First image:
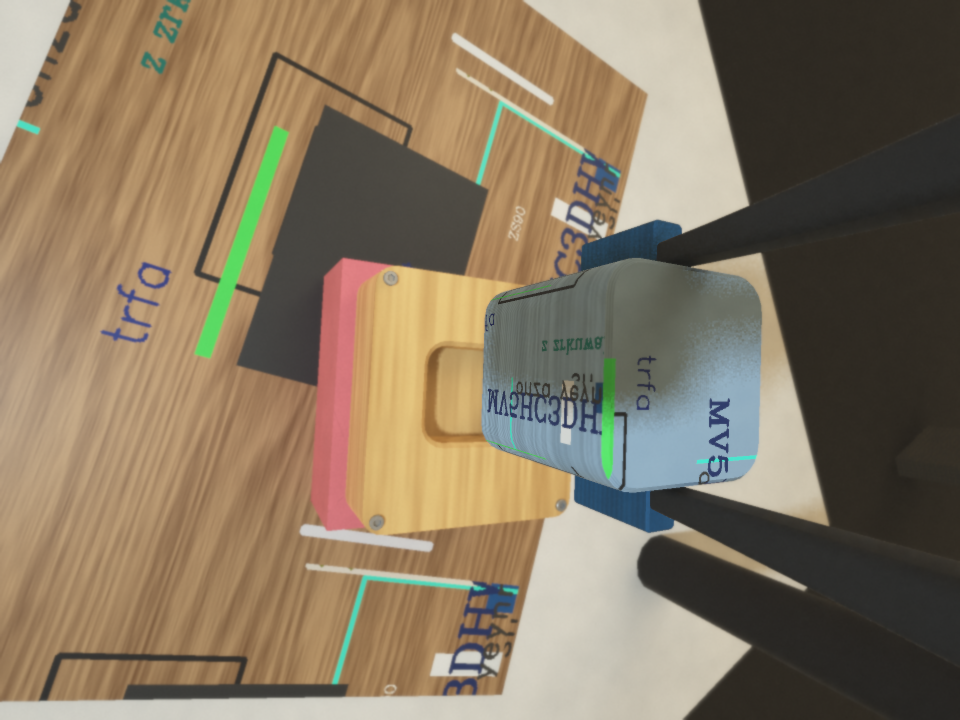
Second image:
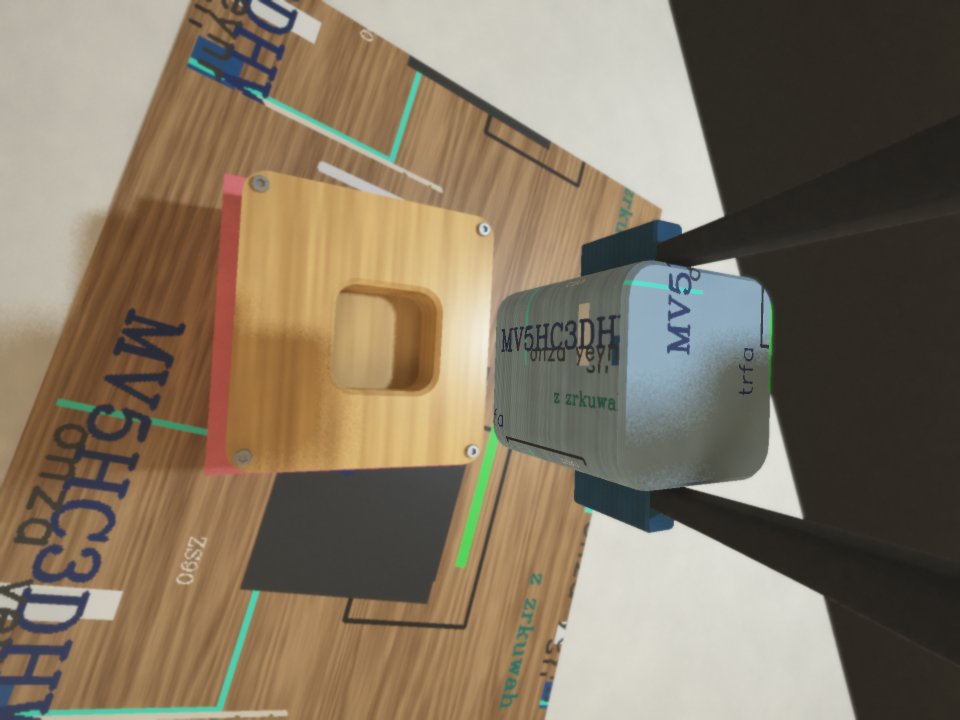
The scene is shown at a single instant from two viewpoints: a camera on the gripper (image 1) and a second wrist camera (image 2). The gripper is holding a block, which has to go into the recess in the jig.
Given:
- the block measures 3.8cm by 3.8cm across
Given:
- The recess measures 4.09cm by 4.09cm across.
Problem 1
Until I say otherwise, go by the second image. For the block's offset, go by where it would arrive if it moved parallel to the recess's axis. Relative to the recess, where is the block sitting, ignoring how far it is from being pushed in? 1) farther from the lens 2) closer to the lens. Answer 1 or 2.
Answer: 1
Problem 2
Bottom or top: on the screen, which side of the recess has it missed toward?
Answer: bottom
